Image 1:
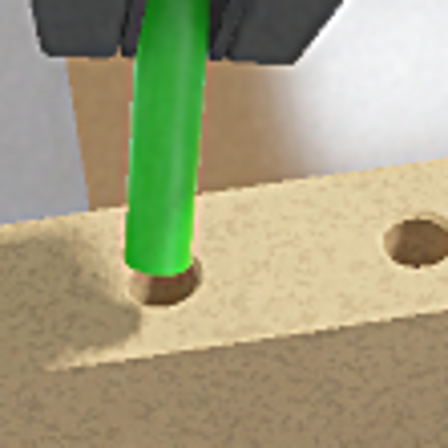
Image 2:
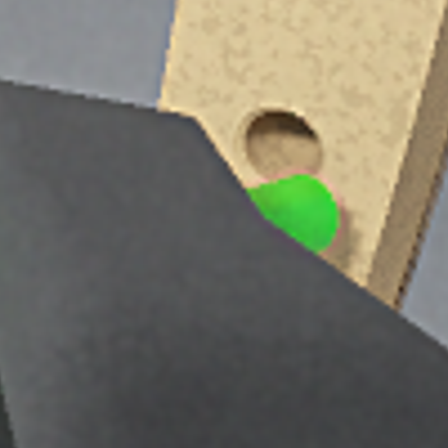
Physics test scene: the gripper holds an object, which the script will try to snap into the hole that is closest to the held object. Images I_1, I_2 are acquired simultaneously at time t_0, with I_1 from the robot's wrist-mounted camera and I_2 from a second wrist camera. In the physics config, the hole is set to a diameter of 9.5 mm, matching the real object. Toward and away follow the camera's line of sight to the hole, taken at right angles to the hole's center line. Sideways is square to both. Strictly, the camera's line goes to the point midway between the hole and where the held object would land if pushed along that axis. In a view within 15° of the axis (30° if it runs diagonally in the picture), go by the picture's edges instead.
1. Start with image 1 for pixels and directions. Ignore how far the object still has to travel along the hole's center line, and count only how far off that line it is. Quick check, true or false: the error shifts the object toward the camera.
True
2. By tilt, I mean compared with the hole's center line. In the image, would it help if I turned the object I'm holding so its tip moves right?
Yes
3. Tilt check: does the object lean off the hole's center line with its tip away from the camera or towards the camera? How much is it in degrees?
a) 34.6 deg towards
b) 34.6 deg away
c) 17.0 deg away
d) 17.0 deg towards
d
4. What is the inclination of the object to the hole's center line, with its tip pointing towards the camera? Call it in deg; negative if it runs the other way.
17.0
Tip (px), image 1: [157, 259]
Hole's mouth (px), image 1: [161, 277]
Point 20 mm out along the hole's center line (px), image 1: [141, 163]
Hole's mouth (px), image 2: [279, 153]
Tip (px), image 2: [304, 214]
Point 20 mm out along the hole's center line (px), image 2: [209, 240]
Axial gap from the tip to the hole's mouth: 0.97 cm
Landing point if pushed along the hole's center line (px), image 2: [333, 173]
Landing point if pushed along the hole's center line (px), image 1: [166, 312]
